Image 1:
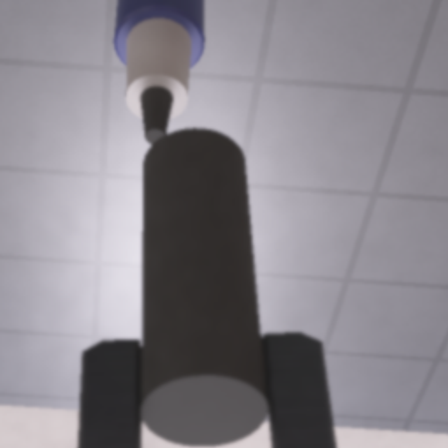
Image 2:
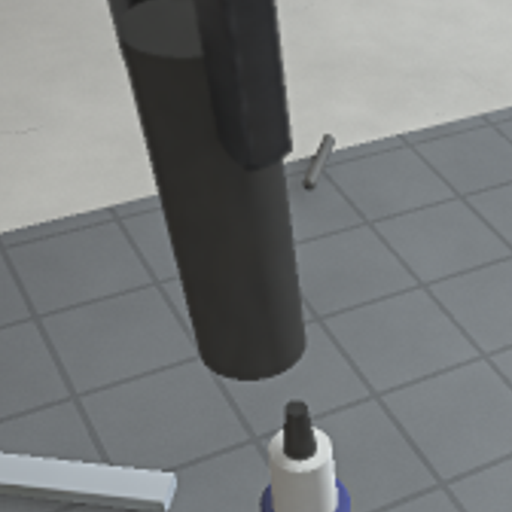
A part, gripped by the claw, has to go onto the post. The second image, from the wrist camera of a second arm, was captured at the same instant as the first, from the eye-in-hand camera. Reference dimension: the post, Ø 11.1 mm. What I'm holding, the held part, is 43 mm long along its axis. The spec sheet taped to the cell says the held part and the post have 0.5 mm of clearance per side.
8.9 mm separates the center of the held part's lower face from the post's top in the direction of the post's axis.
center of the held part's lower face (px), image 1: (194, 165)
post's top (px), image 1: (155, 137)
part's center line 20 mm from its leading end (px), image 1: (198, 267)
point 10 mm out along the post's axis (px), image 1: (153, 183)
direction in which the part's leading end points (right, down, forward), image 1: [0.00, -0.74, 0.68]
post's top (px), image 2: (296, 407)
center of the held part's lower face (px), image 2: (253, 345)
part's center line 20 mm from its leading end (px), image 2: (229, 222)
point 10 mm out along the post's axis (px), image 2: (291, 357)
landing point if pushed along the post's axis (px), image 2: (259, 390)
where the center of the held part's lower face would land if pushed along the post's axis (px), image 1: (194, 123)

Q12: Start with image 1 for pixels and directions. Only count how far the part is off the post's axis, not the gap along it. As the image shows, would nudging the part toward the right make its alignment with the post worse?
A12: Yes

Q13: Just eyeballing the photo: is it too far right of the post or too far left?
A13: It's too far right.

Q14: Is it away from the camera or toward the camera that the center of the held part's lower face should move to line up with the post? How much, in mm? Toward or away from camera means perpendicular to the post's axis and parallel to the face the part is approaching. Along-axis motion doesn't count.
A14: 3.1 mm away

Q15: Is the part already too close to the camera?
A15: Yes

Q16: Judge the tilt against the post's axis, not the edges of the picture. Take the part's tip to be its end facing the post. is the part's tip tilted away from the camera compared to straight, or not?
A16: yes

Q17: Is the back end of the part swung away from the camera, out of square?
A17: No

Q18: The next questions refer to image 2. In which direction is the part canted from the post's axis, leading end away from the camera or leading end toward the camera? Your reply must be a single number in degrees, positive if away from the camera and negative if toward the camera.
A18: -1
